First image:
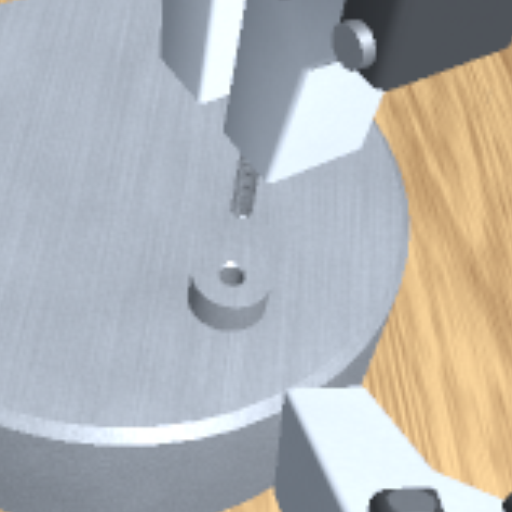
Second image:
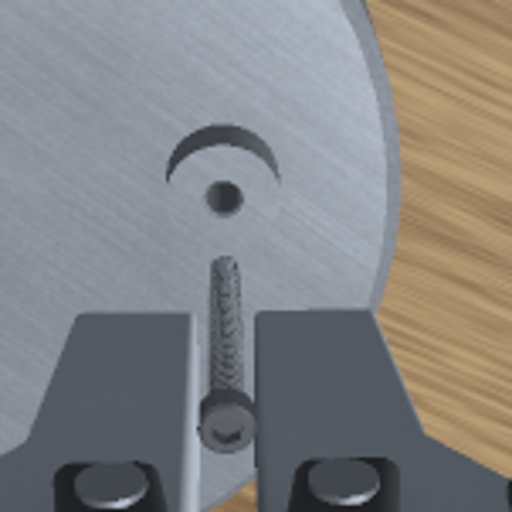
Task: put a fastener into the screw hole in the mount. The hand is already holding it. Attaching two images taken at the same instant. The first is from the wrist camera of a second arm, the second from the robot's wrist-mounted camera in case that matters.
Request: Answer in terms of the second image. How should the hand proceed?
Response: Move the fastener 0.8 mm towards the camera. Then slide it straight in.
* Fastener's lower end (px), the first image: (241, 211)
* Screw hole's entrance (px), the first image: (232, 274)
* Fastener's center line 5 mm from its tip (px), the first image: (245, 186)
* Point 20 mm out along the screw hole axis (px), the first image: (250, 180)
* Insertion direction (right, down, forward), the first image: [0.01, 0.61, 0.79]
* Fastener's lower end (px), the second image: (225, 269)
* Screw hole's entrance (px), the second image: (222, 199)
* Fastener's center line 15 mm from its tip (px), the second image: (225, 349)
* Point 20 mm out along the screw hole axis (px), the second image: (223, 288)
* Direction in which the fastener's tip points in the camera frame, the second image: [-0.03, -0.39, 0.92]
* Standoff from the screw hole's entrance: 14.4 mm
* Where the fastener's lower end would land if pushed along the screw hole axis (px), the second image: (224, 206)
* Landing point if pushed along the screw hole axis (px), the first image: (228, 277)
